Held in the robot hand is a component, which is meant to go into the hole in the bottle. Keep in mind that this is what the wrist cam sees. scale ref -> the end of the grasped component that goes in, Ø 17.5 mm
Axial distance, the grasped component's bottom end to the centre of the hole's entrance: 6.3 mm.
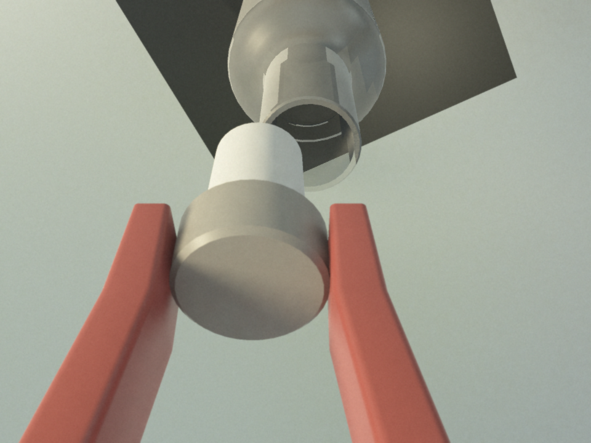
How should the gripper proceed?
Tilt the component's back end 9 degrees toward the viewer, pivoting on its tip. Move the component 9.6 mm to the right. Then guide it straight in.
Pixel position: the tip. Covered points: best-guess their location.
(259, 159)
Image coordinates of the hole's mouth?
(309, 146)
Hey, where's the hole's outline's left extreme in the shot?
(264, 144)
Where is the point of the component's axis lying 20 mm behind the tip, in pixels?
(254, 227)
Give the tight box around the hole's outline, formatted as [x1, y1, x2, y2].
[264, 104, 354, 186]
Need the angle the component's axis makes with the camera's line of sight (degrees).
35
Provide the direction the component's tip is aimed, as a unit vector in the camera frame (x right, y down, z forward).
[0.00, -0.64, 0.76]
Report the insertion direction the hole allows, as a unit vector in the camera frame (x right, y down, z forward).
[0.00, -0.52, 0.85]
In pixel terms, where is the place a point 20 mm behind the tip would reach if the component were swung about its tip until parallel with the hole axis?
(253, 212)
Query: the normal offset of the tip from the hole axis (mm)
9.6
